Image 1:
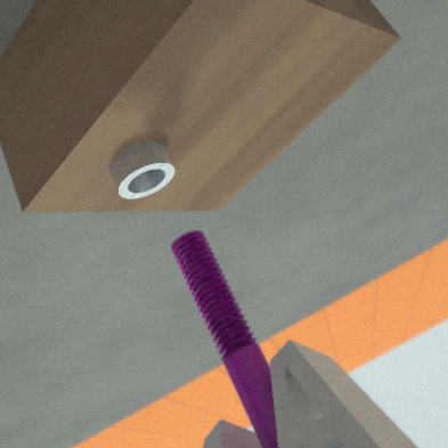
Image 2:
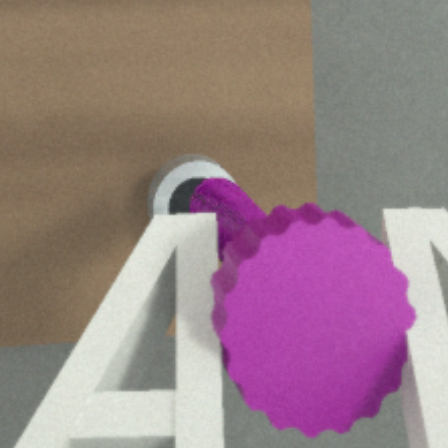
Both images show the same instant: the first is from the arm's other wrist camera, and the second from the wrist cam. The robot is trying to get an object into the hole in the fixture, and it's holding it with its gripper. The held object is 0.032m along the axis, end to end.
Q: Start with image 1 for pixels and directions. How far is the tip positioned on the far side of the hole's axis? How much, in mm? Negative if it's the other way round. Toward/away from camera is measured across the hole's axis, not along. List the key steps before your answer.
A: Image 1: tip at x=186, y=239, hole at x=146, y=181
Image 2: tip at x=216, y=206, hole at x=197, y=208
Let g be the gap along the axis, d the offset away from image 1's camera, and s the offset to the right in image 1
s ≈ 1.6 mm
In image 1 it looks 9.4 mm out along the axis: 0.89 g + 0.46 d = 9.4
In image 2 it looks 1.4 mm across the axis (right is positive): 0.99 d - 0.16 s = 1.4
Solving: g = 9.7 mm, d = 1.7 mm
Answer: 1.7
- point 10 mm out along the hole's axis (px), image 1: x=175, y=242
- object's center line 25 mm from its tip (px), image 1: x=275, y=425
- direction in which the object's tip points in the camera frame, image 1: [-0.42, -0.75, 0.51]
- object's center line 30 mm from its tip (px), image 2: x=312, y=316
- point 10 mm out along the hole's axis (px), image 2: x=219, y=235
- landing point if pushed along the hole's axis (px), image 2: x=196, y=183
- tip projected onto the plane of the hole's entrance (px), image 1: x=159, y=181
